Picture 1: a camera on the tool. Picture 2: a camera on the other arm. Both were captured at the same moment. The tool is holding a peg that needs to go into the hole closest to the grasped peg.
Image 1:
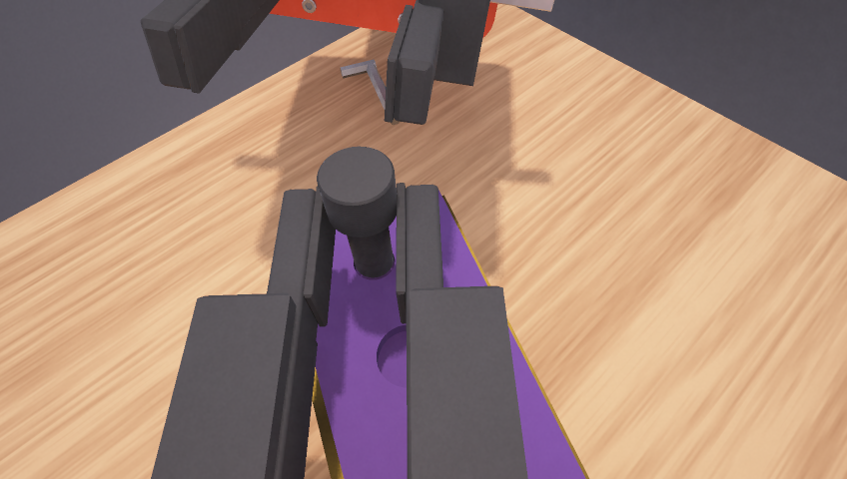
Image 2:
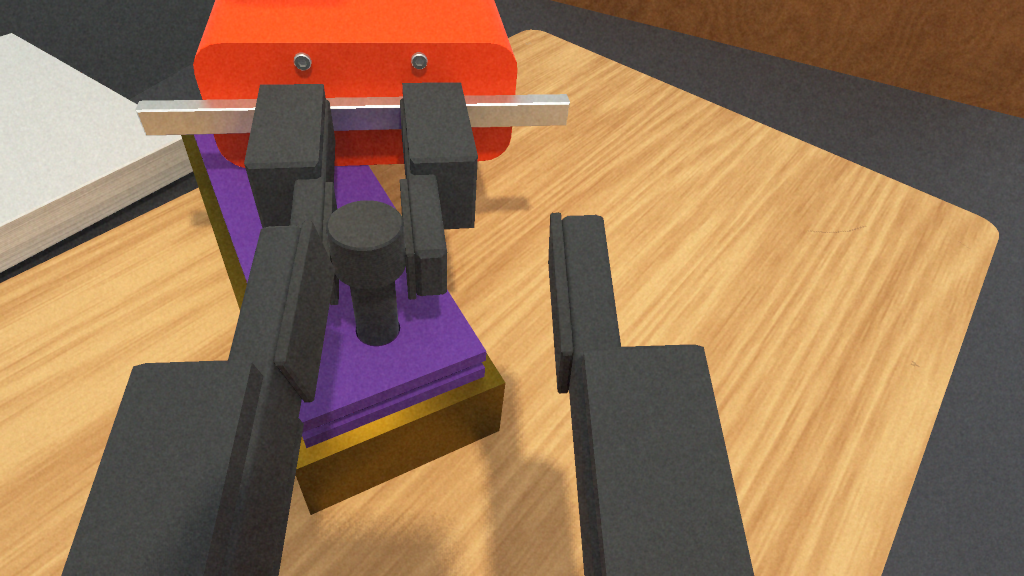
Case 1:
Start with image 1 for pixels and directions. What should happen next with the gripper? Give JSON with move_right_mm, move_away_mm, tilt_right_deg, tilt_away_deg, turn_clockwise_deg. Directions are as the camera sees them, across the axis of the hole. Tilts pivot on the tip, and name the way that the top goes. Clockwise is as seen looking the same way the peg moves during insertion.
{"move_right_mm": 0.0, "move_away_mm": -0.2, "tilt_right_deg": 0, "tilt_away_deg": 0, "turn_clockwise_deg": 0}
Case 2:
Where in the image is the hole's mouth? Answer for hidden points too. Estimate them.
(374, 261)
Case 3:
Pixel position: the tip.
(374, 260)
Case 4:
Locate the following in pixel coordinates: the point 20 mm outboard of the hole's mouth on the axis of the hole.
(365, 220)
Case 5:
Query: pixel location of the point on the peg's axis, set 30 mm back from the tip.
(359, 193)
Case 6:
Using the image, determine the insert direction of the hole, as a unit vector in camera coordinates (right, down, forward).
[0.02, 0.55, 0.84]
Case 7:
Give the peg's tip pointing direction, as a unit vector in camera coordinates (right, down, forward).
[0.02, 0.55, 0.84]
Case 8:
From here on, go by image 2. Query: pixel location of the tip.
(378, 329)
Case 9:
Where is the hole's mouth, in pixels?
(378, 328)
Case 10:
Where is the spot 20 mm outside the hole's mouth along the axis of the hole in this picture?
(371, 276)
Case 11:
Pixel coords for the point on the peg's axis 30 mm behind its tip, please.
(368, 246)
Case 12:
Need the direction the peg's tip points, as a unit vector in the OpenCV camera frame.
[-0.08, 0.68, 0.73]
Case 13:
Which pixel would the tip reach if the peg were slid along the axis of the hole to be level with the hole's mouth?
(378, 329)
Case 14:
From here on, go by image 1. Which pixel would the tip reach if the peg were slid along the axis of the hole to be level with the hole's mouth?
(374, 261)
